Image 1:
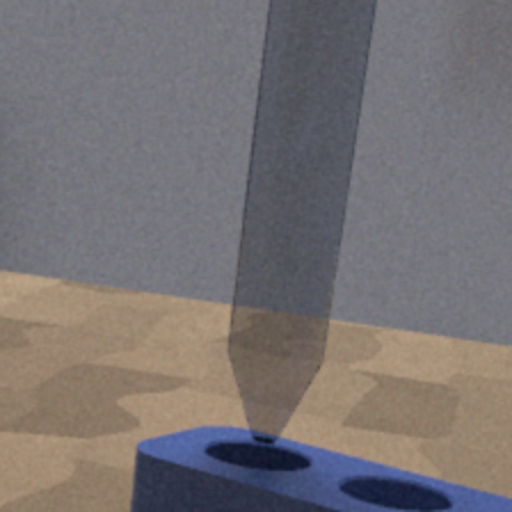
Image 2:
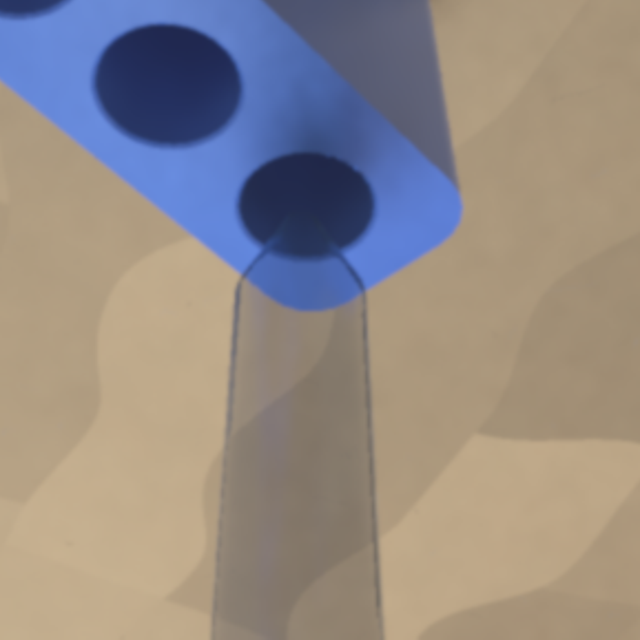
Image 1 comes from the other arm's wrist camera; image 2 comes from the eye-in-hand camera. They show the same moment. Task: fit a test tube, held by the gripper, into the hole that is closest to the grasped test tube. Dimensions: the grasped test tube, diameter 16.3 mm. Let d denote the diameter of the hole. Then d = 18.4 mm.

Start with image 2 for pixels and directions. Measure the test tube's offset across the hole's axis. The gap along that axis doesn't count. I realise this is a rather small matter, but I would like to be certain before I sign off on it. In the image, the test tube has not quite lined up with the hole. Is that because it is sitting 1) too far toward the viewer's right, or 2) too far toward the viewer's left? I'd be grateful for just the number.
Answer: 2

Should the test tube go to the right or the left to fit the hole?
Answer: It should go to the right.
